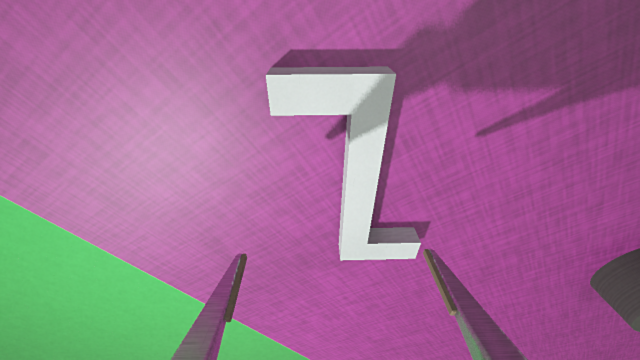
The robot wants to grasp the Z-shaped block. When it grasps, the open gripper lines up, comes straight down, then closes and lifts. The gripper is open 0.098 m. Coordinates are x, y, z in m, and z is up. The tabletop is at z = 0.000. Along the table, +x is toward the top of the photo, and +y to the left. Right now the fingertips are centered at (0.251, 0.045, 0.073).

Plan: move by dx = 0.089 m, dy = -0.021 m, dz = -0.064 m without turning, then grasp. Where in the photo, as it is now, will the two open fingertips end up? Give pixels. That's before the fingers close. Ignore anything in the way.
(281, 55) and (457, 52)

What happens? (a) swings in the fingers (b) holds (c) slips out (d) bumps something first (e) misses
e
